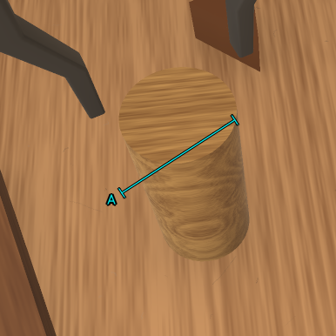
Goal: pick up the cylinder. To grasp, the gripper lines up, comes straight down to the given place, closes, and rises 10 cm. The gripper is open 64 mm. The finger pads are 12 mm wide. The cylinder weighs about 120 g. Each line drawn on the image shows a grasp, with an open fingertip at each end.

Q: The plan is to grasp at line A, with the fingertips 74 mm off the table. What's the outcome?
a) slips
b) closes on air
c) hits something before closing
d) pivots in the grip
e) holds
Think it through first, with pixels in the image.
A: Open fingertips: (121, 192) and (234, 119)
Way in: clear.
The fingers overlap it by 30 mm from their tips.
Width at the pads: 50 mm
Once gripped, the pads press on it head-on.
Weight: about 120 g
Center of mass: (193, 174), 0 mm horizontally from the middle of where it's gripped
The pads can hold that.
Answer: e
